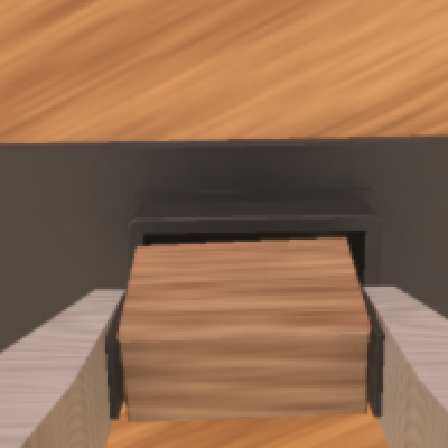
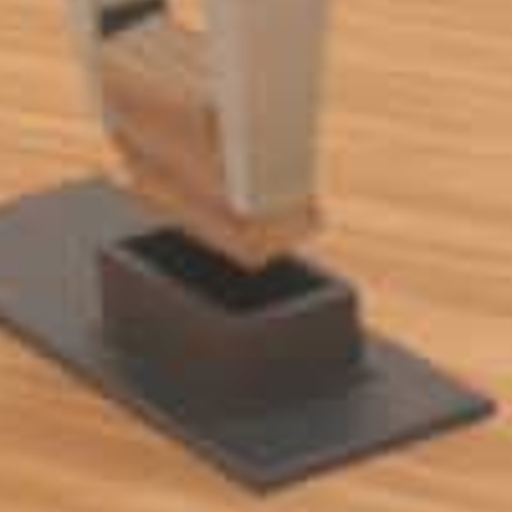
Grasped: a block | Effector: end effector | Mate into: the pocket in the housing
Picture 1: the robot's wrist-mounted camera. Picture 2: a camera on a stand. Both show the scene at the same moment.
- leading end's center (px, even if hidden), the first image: (242, 279)
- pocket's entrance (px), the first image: (254, 284)
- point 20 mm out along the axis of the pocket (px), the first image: (256, 321)
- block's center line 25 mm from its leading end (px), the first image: (245, 362)
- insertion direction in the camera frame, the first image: [0.02, -0.32, 0.95]
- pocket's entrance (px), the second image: (225, 263)
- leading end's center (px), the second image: (229, 217)
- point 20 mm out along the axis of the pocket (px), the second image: (214, 146)
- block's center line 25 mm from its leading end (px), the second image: (189, 81)
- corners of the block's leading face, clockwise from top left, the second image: (139, 205), (206, 168), (321, 229), (252, 268)
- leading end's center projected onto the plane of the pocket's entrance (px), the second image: (232, 255)
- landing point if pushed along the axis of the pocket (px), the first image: (242, 269)
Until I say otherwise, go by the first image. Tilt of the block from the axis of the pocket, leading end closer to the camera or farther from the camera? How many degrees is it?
closer, 12°
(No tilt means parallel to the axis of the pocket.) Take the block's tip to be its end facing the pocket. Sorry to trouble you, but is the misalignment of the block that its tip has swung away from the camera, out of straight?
No
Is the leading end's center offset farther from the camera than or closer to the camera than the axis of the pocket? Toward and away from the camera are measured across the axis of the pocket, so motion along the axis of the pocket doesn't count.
closer
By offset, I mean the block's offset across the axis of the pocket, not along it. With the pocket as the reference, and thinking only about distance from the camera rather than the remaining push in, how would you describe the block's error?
Closer to the camera than the target
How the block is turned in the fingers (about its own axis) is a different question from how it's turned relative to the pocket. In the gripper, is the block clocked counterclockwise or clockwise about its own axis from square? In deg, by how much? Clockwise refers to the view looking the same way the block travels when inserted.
counterclockwise, 1°
